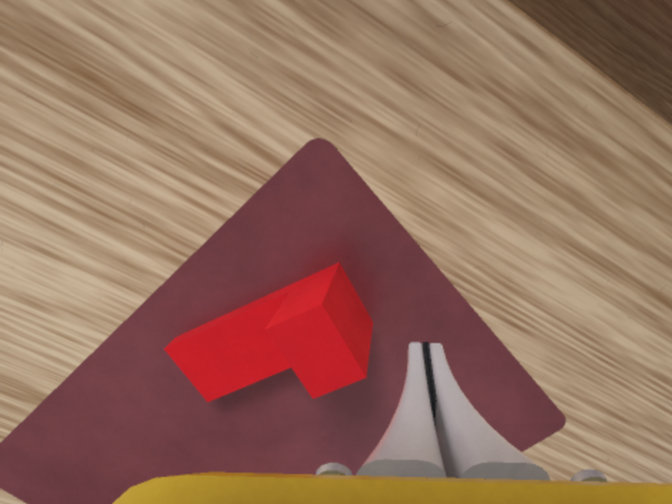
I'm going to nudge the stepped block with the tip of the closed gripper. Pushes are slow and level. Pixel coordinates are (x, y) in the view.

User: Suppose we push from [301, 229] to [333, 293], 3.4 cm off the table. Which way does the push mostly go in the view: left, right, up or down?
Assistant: down

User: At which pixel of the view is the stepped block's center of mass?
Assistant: [292, 333]

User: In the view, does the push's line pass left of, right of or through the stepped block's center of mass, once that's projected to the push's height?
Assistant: Right of it

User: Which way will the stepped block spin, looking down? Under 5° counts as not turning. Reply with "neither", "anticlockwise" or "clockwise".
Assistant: clockwise
